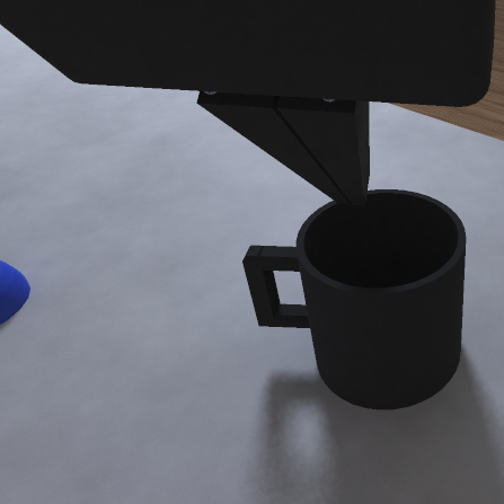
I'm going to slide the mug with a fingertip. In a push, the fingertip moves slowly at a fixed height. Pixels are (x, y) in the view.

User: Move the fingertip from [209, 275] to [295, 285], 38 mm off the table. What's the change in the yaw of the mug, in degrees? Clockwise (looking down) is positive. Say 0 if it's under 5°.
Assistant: 0
